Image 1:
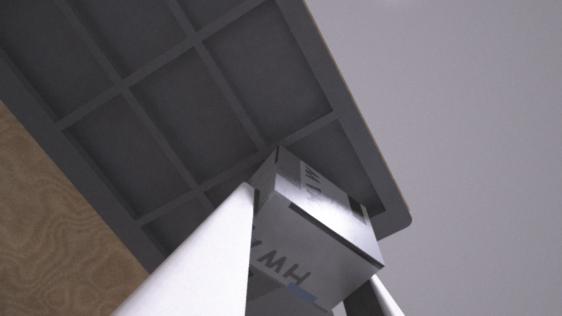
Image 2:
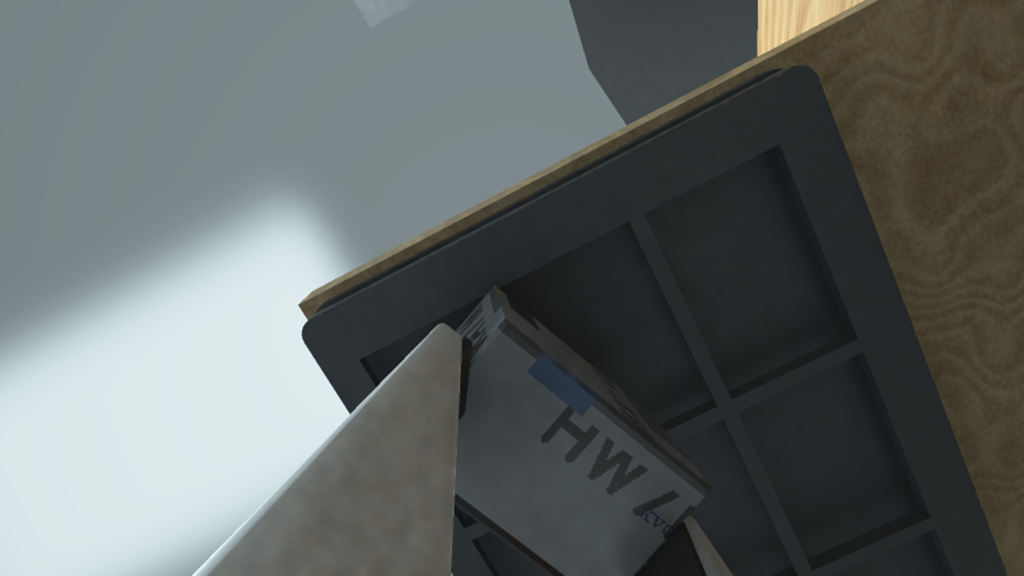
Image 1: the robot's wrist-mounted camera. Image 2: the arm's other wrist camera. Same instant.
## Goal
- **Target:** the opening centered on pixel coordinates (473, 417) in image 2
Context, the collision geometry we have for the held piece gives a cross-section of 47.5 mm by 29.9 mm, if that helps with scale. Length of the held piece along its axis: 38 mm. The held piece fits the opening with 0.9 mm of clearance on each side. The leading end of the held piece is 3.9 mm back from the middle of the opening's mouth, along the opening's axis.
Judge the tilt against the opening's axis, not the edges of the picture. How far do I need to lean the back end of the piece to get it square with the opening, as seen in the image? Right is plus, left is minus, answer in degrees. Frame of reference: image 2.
-3°
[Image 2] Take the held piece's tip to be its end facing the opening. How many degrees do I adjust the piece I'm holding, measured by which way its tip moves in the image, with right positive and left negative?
3°
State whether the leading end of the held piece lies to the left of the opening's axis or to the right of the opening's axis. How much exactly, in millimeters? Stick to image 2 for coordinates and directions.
right, 14 mm
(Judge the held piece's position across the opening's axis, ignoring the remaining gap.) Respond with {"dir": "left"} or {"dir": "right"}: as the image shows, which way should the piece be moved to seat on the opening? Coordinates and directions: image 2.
{"dir": "left"}
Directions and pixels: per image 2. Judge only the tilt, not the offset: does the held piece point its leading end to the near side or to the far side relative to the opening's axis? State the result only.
far side
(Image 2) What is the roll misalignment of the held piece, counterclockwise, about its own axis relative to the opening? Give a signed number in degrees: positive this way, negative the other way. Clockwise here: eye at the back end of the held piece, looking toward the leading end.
22
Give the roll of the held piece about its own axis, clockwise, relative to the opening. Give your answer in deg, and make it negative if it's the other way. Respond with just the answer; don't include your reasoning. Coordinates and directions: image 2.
-22
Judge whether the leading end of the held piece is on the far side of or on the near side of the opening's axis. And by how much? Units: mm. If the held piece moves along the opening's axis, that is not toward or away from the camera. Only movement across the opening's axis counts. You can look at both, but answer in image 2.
near side, 5 mm
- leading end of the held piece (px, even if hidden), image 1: (301, 199)
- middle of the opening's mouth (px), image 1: (330, 183)
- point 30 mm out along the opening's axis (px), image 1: (342, 216)
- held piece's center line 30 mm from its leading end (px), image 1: (302, 244)
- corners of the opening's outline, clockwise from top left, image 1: (271, 154), (337, 118), (386, 210), (324, 240)
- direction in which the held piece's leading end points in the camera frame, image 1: [0.03, -0.42, 0.90]
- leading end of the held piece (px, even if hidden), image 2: (532, 402)
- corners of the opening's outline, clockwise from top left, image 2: (359, 359), (484, 295), (581, 472), (464, 528)
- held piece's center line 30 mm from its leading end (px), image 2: (549, 455)
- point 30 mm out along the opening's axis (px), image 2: (470, 488)
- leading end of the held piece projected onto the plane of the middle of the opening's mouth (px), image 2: (531, 395)
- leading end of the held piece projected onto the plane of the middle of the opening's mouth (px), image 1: (300, 195)
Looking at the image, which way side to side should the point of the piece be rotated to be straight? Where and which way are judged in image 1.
Left
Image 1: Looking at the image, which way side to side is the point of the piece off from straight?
Right
